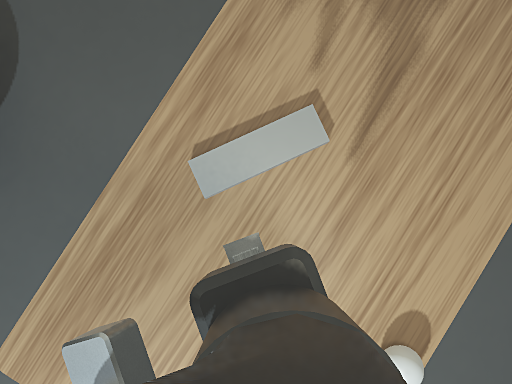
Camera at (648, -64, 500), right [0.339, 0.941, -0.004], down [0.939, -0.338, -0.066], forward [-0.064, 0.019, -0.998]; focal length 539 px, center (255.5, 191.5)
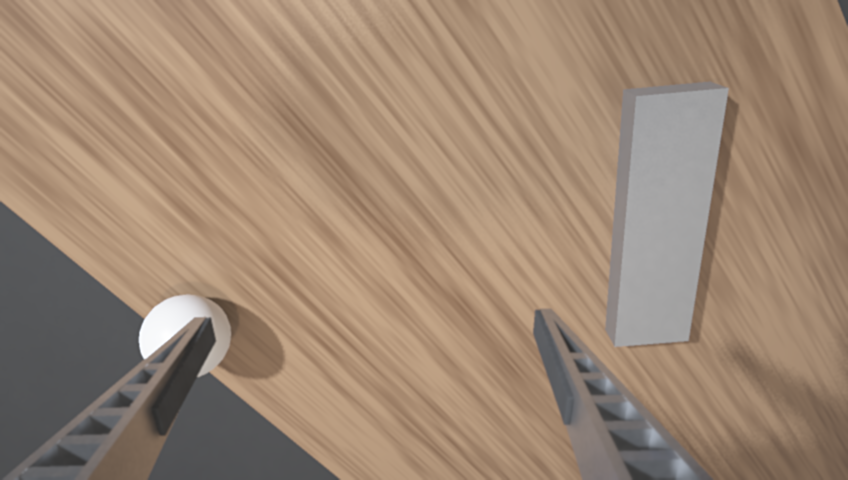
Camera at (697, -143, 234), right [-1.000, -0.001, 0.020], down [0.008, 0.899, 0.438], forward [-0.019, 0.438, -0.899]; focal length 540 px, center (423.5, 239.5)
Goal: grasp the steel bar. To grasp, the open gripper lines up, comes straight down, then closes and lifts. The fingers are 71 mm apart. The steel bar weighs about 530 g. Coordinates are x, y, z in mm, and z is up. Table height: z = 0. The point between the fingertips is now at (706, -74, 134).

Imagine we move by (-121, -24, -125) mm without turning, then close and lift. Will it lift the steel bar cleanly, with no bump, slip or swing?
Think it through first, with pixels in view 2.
Open fingertips: (597, 102) and (767, 99)
Their height above the table: 9 mm
Way in: clear.
The fingers overlap it by 5 mm from their tips.
Width at the pads: 36 mm
Once gripped, the pads press on it head-on.
Weight: about 530 g
Center of mass: (658, 225), 58 mm horizontally from the middle of where it's gripped
That's more twist than the pads can resist.
Answer: No.
